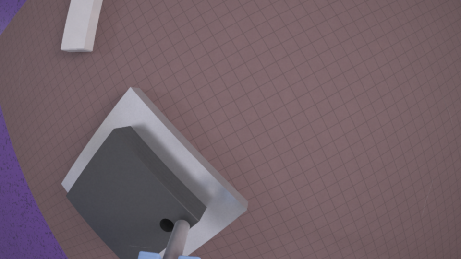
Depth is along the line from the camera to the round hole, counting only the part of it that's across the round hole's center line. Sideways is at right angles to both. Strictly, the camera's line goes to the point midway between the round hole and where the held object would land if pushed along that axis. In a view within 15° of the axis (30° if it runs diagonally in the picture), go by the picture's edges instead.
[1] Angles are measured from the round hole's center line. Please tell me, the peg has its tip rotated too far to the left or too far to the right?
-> Too far to the left.
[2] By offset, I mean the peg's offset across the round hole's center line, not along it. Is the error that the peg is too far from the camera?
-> No
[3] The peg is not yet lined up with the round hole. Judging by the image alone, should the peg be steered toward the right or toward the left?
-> Toward the left
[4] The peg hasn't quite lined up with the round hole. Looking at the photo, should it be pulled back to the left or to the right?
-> It should be pulled back to the left.
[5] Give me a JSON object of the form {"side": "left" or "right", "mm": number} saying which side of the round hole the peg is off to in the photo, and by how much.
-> {"side": "right", "mm": 6.5}
